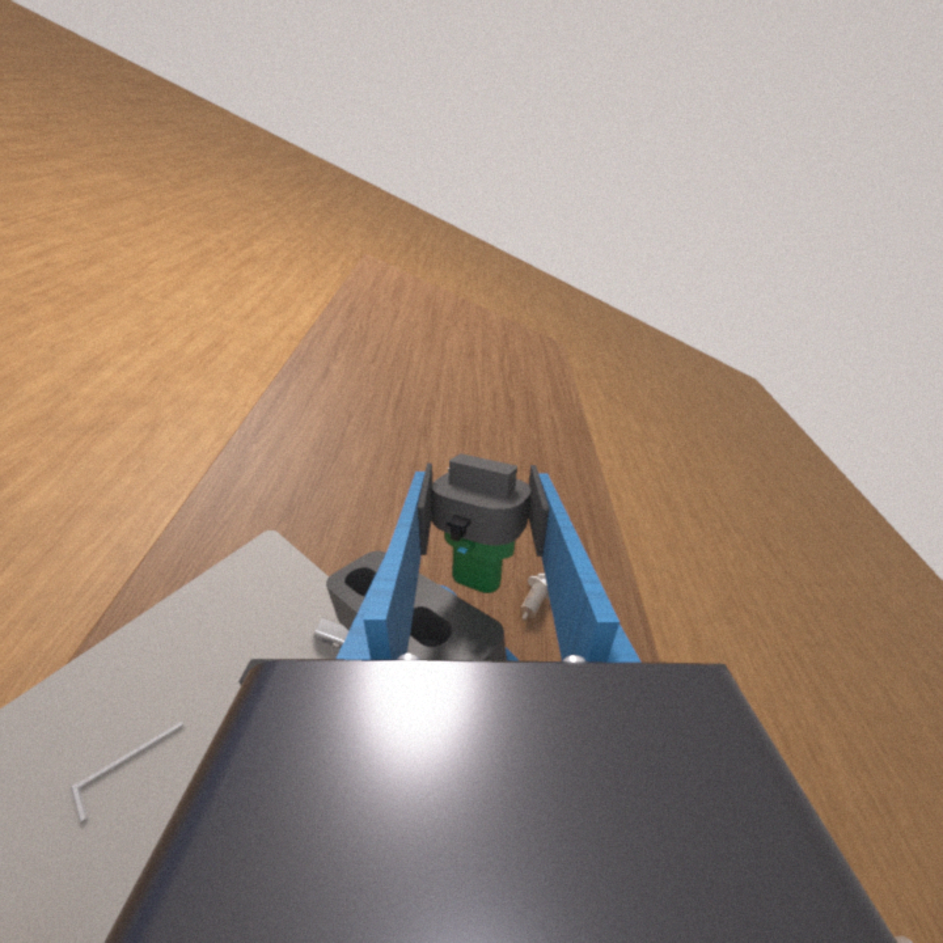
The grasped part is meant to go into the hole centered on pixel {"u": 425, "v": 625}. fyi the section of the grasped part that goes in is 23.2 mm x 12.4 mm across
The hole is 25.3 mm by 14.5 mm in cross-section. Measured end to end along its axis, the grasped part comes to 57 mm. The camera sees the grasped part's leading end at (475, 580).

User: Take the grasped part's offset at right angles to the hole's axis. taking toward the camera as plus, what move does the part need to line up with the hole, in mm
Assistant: +16.6 mm
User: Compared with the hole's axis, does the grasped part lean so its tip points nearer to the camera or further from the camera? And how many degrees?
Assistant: 1° nearer
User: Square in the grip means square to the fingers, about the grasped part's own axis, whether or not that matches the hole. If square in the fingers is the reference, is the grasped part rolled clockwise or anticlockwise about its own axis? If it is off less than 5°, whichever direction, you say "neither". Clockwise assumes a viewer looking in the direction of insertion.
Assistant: clockwise
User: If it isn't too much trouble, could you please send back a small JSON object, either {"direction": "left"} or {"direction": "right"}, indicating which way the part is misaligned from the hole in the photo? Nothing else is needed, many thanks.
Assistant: {"direction": "right"}
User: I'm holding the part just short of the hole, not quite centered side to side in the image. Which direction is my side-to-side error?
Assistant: Rightward.
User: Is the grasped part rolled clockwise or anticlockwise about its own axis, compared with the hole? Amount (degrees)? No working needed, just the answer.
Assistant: 16° anticlockwise
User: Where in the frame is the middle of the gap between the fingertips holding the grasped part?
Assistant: (480, 485)
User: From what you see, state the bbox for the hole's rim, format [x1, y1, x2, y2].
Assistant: [399, 606, 452, 647]
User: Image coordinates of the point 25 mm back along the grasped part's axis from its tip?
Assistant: (478, 533)
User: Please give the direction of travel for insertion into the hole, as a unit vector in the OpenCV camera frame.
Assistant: [0.11, 0.90, 0.41]
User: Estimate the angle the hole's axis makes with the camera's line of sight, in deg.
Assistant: 45
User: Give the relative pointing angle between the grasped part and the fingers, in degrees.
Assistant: 97
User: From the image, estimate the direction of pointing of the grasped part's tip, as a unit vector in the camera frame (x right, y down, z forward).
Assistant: [-0.05, 0.92, 0.38]
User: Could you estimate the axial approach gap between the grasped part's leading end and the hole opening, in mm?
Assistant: 3.4
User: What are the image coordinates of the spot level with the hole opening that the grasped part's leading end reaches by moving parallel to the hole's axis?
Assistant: (476, 586)
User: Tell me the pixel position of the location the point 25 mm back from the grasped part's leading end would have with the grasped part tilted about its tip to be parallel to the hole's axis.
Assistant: (469, 534)
